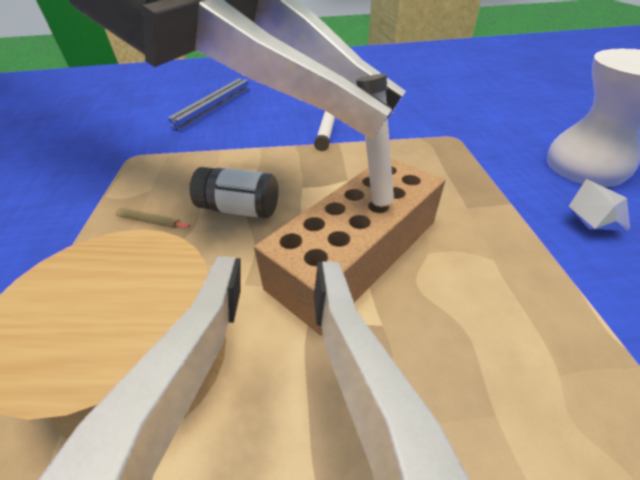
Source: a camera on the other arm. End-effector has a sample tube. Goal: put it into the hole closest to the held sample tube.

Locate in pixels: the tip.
(383, 201)

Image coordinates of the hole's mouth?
(378, 206)

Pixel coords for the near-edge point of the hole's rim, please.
(377, 213)

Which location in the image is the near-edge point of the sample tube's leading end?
(382, 206)

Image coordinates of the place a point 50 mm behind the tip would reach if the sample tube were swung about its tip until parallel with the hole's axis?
(393, 122)

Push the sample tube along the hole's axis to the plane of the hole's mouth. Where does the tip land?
(382, 208)

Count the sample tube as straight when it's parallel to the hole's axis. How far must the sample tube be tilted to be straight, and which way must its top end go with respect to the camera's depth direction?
9.0 degrees, top end toward the camera

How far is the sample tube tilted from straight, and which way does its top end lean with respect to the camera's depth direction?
9.0 degrees, top end away from the camera

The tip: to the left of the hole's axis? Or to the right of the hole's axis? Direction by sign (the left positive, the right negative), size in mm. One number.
-2.4

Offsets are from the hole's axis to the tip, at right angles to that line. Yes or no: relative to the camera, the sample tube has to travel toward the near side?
No
